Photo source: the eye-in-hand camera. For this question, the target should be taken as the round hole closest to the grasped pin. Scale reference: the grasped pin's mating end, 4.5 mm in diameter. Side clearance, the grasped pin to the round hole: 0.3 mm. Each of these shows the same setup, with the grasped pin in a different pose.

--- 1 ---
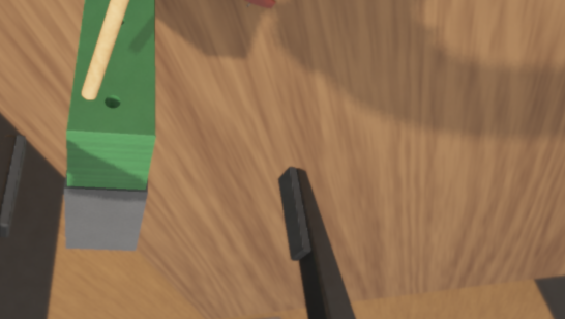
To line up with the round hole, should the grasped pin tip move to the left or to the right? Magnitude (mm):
7.3 mm right
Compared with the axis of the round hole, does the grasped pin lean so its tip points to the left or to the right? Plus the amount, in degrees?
12° left
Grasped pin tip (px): (88, 95)
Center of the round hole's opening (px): (112, 101)
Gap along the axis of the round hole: 8.3 mm

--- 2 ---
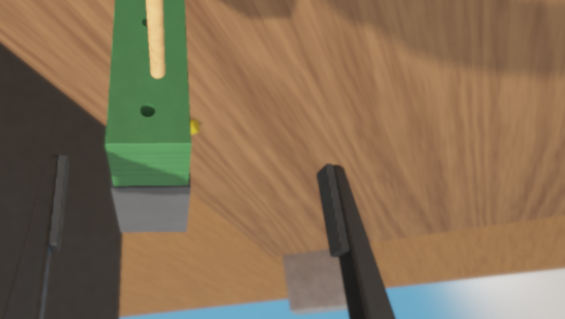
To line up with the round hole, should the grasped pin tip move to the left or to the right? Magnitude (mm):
3.7 mm left
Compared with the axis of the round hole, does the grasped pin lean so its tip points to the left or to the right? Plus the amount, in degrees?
1° right
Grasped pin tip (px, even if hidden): (157, 73)
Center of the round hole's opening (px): (147, 110)
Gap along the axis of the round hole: 10.0 mm

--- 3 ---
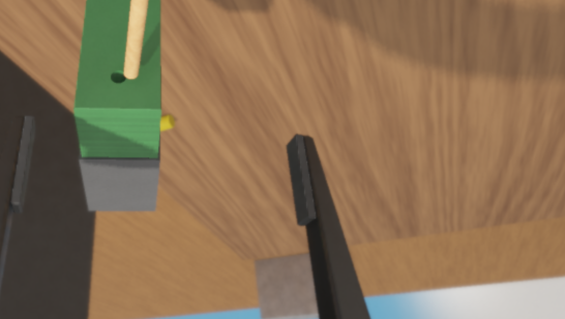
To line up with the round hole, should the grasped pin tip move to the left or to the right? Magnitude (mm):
3.9 mm left
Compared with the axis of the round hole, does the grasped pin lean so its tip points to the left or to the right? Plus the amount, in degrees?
4° left
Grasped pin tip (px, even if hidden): (130, 73)
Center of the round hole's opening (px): (118, 76)
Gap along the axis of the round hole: 2.0 mm
